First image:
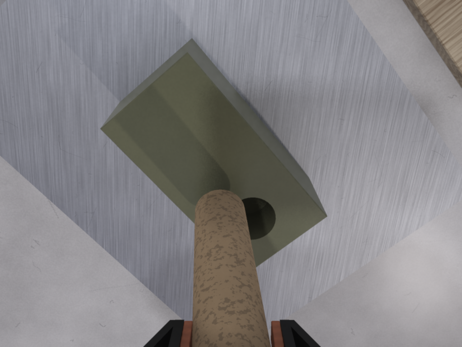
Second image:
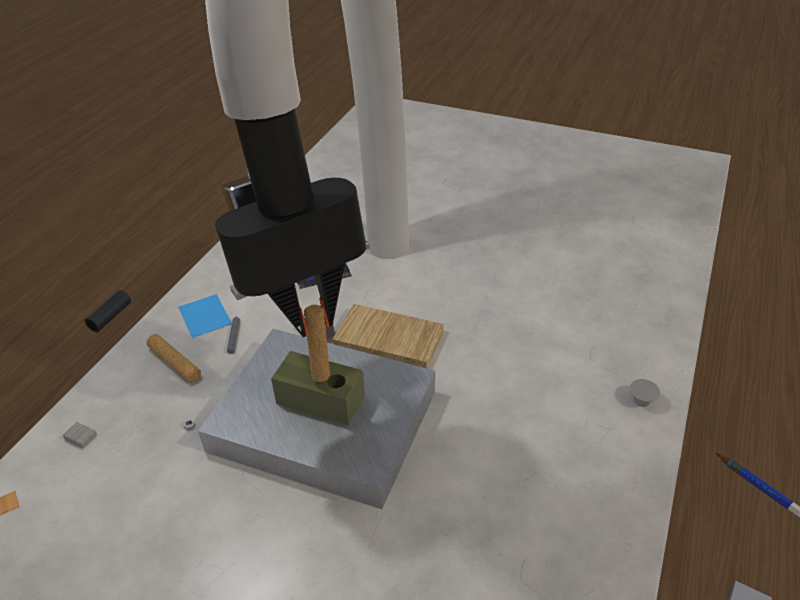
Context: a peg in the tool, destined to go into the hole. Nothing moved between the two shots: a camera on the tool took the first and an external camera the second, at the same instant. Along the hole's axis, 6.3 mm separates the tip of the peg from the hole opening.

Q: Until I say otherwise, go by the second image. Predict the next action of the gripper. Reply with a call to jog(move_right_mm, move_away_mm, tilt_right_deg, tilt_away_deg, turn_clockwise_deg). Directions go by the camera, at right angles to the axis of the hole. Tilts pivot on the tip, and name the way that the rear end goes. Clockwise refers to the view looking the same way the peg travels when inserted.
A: jog(13.4, -2.8, -1, 0, 0)
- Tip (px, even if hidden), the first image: [219, 209]
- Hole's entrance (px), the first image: [251, 219]
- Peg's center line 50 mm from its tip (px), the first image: [227, 301]
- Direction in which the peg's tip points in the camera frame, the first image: [-0.06, -0.39, 0.92]
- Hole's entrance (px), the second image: [336, 381]
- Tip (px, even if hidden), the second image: [320, 376]
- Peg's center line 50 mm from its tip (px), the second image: [316, 337]
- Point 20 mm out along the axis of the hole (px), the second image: [334, 366]
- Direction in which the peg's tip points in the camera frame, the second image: [0.00, 0.76, 0.65]
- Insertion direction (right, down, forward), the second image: [0.02, 0.75, 0.66]
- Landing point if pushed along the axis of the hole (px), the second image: [321, 381]
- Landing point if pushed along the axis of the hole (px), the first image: [219, 201]
